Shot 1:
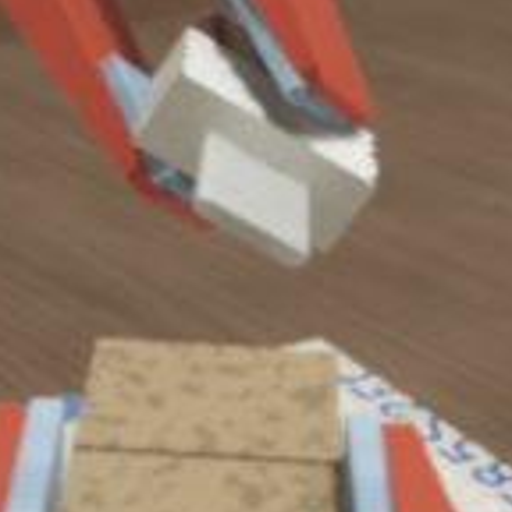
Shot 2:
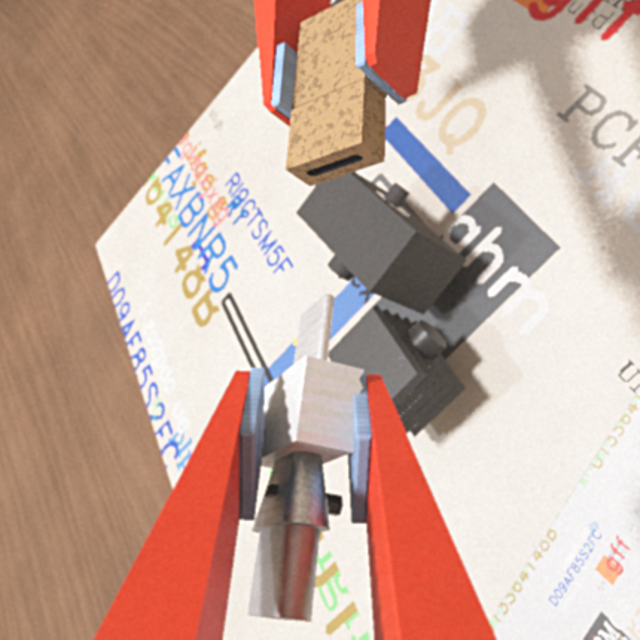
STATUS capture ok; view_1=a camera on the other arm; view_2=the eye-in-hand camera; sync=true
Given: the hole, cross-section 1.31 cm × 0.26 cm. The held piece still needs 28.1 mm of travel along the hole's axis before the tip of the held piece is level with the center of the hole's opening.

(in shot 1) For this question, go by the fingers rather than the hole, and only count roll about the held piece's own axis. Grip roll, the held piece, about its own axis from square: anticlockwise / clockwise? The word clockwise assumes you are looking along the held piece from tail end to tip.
Clockwise
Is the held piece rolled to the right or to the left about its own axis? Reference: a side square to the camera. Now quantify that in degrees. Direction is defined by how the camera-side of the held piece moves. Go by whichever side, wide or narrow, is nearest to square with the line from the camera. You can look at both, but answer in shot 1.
Right, 30°
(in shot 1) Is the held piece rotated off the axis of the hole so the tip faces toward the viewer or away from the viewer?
Away
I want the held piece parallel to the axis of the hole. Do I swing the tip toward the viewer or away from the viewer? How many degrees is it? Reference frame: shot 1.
Toward, 5°
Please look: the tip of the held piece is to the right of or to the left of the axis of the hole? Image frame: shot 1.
Right
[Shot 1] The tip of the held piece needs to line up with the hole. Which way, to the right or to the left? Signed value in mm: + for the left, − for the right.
2
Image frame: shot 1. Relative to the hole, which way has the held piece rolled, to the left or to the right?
Right
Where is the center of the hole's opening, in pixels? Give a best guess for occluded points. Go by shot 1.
[215, 390]
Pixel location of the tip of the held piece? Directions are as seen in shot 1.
[250, 233]
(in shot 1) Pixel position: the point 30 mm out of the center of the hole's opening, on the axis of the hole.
[232, 221]
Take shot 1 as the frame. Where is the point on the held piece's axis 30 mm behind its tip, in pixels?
[259, 93]
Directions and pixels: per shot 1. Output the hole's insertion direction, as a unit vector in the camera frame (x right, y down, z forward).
[-0.04, 0.32, -0.95]
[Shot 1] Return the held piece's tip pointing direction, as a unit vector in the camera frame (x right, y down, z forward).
[-0.04, 0.40, -0.92]
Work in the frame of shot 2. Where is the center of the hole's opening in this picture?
[334, 165]
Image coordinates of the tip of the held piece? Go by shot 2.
[317, 306]
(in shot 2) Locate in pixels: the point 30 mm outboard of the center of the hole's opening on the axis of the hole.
[323, 315]
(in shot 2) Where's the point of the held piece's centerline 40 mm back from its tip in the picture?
[284, 565]
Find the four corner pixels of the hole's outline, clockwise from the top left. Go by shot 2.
[304, 171], [357, 153], [365, 159], [312, 177]
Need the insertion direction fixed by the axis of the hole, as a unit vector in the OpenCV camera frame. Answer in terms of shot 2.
[0.07, -0.87, 0.49]
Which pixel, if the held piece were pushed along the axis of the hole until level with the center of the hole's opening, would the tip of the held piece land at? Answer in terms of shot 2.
[327, 168]
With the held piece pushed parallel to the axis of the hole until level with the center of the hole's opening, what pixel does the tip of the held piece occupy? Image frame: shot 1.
[238, 393]
